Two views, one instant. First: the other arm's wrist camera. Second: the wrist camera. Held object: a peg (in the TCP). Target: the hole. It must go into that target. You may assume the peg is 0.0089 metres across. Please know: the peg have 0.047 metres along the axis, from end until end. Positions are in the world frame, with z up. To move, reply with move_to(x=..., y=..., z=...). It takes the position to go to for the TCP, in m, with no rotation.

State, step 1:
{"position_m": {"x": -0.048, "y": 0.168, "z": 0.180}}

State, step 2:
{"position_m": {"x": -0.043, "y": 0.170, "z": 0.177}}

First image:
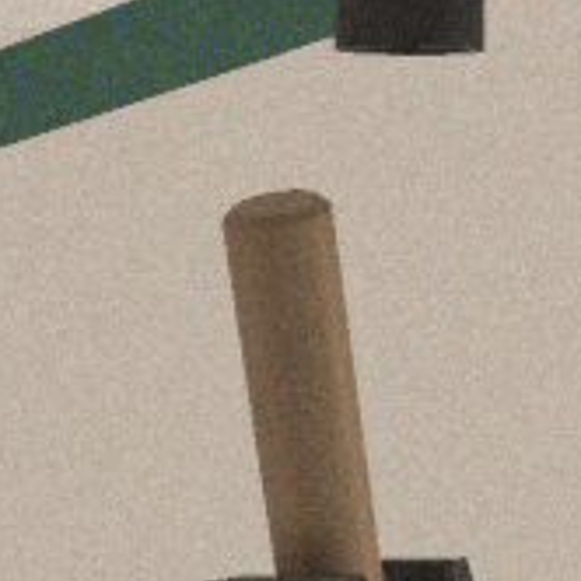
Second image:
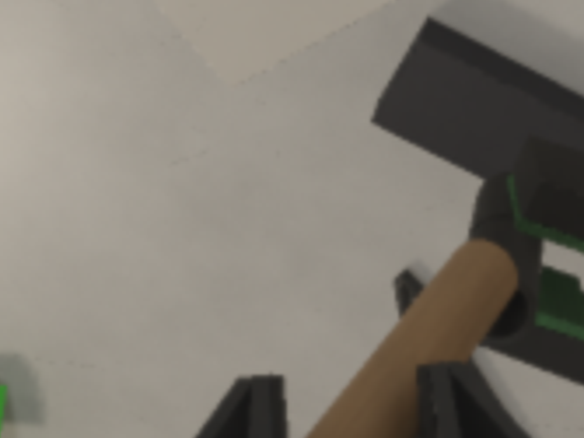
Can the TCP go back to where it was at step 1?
move_to(x=-0.048, y=0.168, z=0.180)
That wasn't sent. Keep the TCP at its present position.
move_to(x=-0.043, y=0.170, z=0.177)
